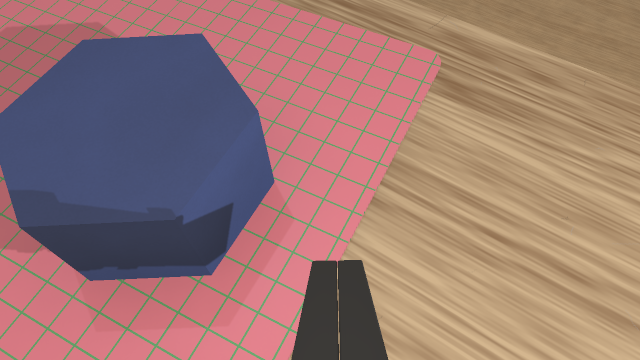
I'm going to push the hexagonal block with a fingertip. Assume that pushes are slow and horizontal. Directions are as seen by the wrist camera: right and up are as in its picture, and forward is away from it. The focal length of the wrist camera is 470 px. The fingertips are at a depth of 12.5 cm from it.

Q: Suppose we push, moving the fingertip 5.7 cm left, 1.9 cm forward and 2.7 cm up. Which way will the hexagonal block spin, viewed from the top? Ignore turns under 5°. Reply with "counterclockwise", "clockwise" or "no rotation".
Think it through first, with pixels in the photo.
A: The push goes from [338, 295] to [148, 192].
In the photo, it goes mostly left.
The center of mass is at [146, 156]. Projected to the push's height, it's at [128, 126].
The push's line passes below the center of mass.
Pushing left, below the center of mass, turns it clockwise.
Answer: clockwise

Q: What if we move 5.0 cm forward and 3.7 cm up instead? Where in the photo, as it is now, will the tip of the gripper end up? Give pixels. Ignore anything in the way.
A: [332, 162]
